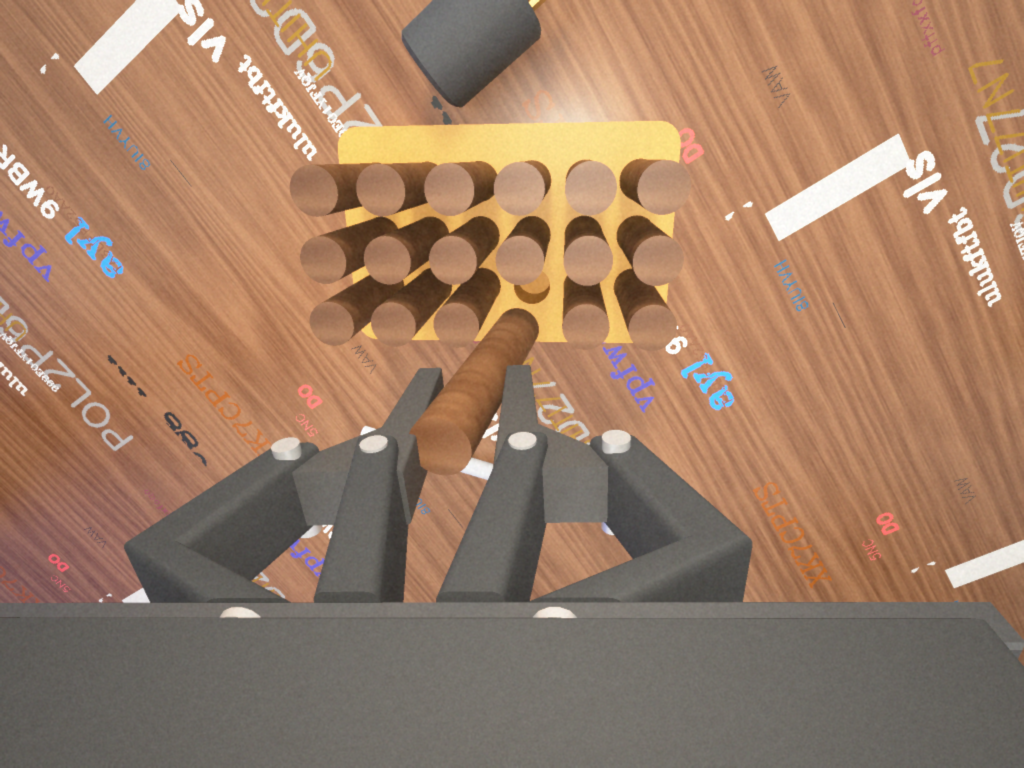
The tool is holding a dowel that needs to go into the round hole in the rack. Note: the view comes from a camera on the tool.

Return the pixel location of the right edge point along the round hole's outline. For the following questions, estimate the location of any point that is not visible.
(550, 286)
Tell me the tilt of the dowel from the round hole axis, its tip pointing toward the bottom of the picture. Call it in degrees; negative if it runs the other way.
-3
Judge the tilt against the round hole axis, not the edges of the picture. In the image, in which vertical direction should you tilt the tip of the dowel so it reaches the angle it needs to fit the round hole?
Down
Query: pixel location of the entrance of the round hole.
(531, 286)
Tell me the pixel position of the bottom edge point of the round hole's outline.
(531, 304)
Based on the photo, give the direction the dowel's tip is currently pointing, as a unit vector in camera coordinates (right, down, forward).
[0.23, -0.41, 0.88]
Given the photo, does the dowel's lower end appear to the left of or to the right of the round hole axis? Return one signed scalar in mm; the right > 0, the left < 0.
-2
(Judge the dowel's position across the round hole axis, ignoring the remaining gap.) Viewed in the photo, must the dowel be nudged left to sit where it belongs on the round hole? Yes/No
No
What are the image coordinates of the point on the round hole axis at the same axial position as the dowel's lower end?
(524, 313)
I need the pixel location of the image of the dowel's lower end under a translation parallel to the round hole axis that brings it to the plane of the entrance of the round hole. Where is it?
(526, 298)
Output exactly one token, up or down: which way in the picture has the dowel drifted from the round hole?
down
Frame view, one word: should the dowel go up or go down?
up
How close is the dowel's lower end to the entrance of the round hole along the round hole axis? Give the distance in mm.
Unclear from nearly end-on: probably 22 to 42 mm. A look from the side would settle it.
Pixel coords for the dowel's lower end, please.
(518, 328)
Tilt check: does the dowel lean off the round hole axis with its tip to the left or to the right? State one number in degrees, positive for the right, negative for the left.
+8
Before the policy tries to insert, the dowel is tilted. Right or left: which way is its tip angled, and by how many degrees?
Right, 8 degrees
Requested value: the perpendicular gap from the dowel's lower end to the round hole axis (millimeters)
5 mm
